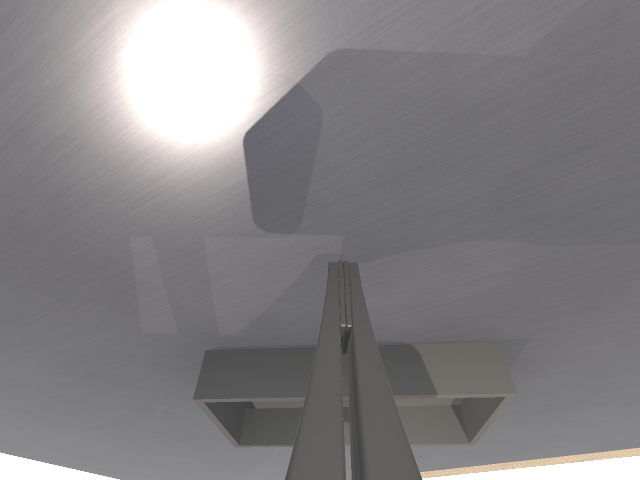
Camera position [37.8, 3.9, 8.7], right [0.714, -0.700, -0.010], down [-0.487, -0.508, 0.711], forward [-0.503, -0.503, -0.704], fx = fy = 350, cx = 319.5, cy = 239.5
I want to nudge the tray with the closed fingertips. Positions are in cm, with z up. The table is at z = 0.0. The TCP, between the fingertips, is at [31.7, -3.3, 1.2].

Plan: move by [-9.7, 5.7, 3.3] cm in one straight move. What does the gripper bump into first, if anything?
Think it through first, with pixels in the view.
Path of the gripper's tip: [341, 276] to [16, 401]
Height above the table: 1.2 cm to 4.4 cm
Nothing is in the way.
Answer: Nothing
